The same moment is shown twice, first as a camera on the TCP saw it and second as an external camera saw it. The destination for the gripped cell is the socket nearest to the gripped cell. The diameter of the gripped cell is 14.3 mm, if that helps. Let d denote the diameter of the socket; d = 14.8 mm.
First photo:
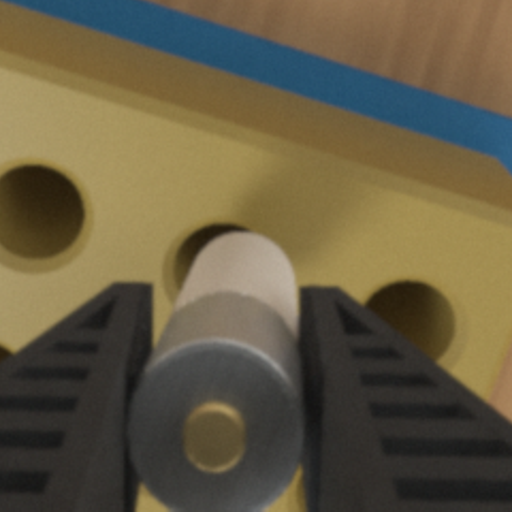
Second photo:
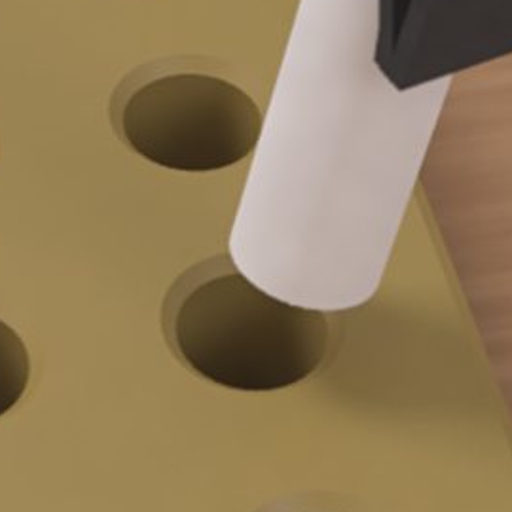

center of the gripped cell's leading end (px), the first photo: [242, 285]
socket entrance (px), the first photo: [222, 274]
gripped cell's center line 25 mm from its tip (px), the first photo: [232, 339]
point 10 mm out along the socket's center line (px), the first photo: [221, 307]
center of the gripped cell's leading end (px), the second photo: [303, 261]
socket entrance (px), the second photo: [253, 320]
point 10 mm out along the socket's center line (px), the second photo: [260, 249]
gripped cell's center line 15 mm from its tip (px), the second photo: [346, 132]
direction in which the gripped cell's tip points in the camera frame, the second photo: [-0.21, 0.81, 0.56]
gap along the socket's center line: 10 mm
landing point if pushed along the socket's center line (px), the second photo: [295, 328]
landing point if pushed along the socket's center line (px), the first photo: [241, 254]
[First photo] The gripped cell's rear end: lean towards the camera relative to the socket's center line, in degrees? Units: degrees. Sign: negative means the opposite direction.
13
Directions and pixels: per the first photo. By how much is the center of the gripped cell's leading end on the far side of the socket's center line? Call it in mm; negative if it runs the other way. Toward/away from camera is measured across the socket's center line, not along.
-3
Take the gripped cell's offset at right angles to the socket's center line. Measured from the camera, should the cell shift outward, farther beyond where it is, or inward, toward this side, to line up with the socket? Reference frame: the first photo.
Outward
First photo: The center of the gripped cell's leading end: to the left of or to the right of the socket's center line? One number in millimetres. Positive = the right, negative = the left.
3
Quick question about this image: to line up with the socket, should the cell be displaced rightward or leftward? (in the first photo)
It should be displaced leftward.
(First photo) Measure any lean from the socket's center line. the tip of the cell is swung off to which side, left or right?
right
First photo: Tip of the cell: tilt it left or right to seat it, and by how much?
Left by 3°
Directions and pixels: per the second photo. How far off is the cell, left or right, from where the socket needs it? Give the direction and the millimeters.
4 mm right
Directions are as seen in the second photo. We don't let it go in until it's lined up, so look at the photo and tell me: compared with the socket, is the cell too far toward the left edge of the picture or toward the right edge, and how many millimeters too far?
Toward the right edge, 4 mm
